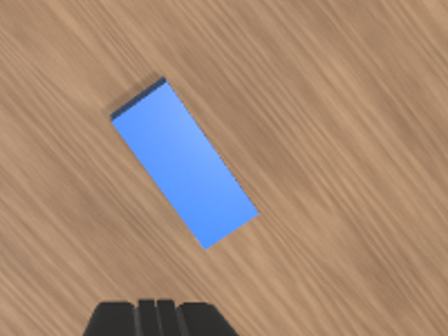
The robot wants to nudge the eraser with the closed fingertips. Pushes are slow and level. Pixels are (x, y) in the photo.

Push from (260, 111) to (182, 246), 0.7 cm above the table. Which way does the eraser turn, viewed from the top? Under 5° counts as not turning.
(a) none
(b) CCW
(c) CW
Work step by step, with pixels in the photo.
In the photo, it goes mostly down.
The center of mass is at (184, 164).
The push's line passes right of the center of mass.
Pushing down, right of the center of mass, turns it clockwise.
Answer: c
